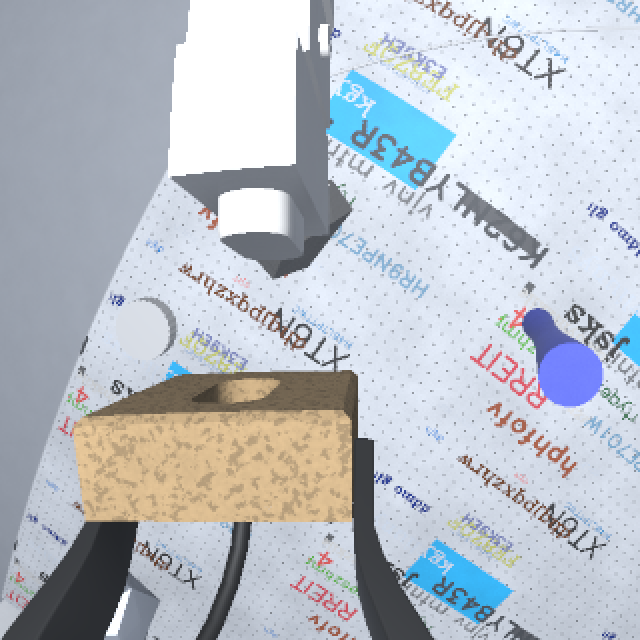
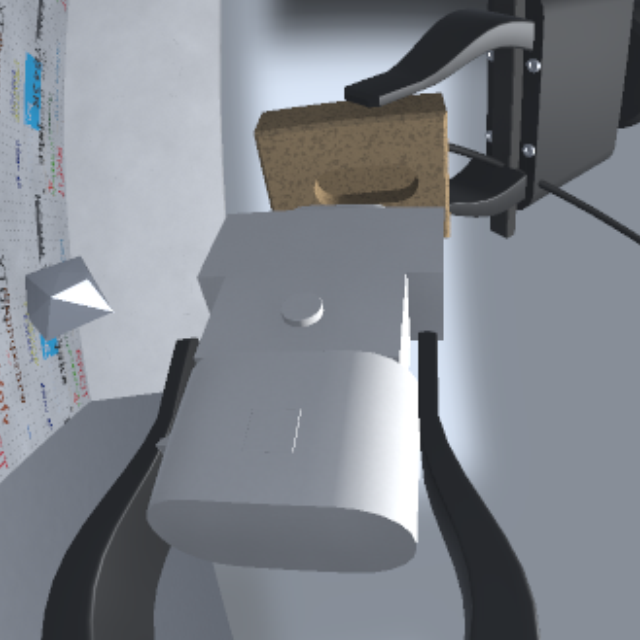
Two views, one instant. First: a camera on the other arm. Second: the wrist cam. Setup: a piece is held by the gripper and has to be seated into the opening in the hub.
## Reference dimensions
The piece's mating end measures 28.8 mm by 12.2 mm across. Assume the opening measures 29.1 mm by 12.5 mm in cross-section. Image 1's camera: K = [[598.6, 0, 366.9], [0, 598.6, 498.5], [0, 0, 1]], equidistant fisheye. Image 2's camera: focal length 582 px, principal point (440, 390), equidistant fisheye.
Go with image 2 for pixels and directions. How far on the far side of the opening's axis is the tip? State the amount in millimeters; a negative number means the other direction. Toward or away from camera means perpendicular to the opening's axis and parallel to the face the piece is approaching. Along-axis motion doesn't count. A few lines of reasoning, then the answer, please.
Image 2: tip at (340, 224), opening at (366, 186)
Image 1: tip at (264, 247), opening at (239, 389)
Let g be the gap along the axis, d the offset away from image 2's camera, and s the offset to the right in image 2
s ≈ -6.1 mm
In image 2 it looks 9.4 mm out along the axis: 0.49 g + 0.87 d + 0.03 s = 9.4
In image 1 it looks 25.5 mm out along the axis: 0.99 g + 0.05 d - 0.13 s = 25.5
Solving: g = 25.1 mm, d = -3.1 mm
Answer: -3.1
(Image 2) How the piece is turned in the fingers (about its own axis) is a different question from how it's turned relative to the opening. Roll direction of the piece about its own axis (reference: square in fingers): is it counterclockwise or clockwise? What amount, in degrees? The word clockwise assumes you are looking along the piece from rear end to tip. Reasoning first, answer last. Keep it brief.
Across its tip, its midline runs from (286, 226) to (396, 223)
Square in the fingers, that would run from (286, 226) to (396, 223)
So it's rolled about 0°
Answer: 0°
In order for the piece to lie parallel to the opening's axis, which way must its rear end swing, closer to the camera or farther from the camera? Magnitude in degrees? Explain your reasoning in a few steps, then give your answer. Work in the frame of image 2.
If it were straight, the piece would be seen about 33° from end-on
It's seen about 35° from end-on
Its rear end leans 35 - 33 = 2° farther from the camera, so its tip points closer to the camera
Answer: 2° closer
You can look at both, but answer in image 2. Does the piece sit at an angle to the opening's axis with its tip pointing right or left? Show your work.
Tip at (340, 224)
50 mm back along its center line: (305, 383)
If it were straight, that would be at (331, 380)
The difference has a component of 26.6 px left
At about 5.55 px/mm, that's 26.6 / 5.55 = 4.8 mm
Its rear end leans asin(4.8 / 50) = 6° that way, so its tip points right
Answer: Right
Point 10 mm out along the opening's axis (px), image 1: (237, 332)
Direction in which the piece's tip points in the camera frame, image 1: [0.01, 0.97, 0.23]
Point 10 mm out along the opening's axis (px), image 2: (365, 204)
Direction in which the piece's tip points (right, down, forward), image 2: [0.01, -0.77, 0.64]
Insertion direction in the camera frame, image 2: [-0.09, -0.76, 0.64]
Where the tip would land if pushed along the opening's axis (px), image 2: (344, 175)
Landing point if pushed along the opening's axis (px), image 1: (267, 384)
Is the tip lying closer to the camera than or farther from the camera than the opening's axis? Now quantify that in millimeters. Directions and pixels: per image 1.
4.6 mm farther
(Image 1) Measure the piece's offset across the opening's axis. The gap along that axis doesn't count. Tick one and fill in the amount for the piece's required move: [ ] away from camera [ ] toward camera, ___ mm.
Toward camera, 4.6 mm
